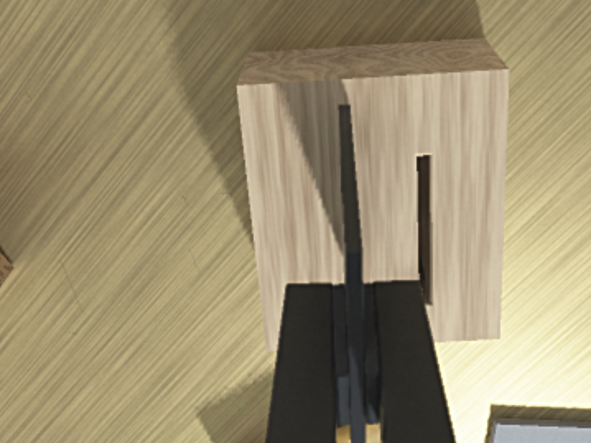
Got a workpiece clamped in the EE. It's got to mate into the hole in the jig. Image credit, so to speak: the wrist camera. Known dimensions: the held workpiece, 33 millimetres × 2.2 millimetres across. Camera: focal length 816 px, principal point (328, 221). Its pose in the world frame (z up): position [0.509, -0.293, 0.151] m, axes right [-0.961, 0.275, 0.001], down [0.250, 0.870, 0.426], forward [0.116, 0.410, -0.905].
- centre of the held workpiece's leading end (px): (346, 185)
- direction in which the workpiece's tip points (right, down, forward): [0.00, -0.43, 0.90]
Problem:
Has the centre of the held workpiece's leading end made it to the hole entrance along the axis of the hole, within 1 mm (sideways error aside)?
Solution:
yes
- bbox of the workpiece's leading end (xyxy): [338, 104, 353, 259]
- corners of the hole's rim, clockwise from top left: (416, 156), (429, 155), (431, 303), (419, 304)
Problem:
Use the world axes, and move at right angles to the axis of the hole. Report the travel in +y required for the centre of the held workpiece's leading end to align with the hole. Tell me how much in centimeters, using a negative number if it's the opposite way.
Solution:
1.45
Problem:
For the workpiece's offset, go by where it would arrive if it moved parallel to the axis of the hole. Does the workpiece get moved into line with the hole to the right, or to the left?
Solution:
right
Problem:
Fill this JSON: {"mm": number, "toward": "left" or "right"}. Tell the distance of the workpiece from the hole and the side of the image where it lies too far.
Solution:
{"mm": 13.8, "toward": "left"}
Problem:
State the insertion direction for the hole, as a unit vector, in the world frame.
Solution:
[0.00, 0.00, -1.00]
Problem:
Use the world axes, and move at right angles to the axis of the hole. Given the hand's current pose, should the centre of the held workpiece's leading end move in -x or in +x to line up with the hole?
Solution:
-x
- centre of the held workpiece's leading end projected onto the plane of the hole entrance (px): (346, 184)
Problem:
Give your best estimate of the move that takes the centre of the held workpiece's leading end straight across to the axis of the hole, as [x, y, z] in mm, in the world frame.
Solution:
[-12.3, 14.5, 0.0]
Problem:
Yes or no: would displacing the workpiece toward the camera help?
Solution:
No
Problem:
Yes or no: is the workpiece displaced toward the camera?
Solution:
Yes
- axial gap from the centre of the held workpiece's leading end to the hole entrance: 0.01 cm
